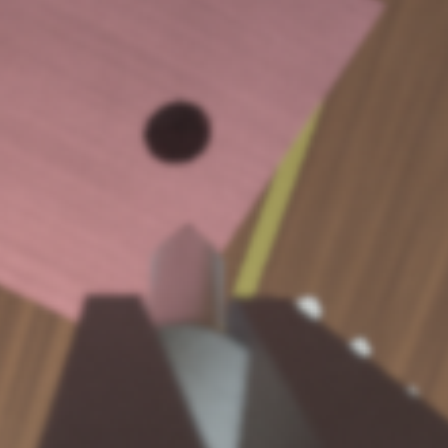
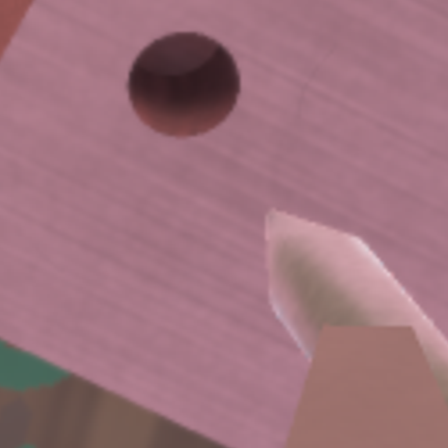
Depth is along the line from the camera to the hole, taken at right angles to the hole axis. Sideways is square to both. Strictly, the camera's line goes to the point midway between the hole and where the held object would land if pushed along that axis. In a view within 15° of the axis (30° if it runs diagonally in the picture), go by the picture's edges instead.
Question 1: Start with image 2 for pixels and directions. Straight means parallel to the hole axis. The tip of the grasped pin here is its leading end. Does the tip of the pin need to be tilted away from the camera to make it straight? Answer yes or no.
yes
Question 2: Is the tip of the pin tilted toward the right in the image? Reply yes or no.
no
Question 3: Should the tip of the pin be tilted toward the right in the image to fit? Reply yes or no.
yes
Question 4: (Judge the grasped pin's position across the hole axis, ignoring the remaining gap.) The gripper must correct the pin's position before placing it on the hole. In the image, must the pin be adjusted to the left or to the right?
To the left
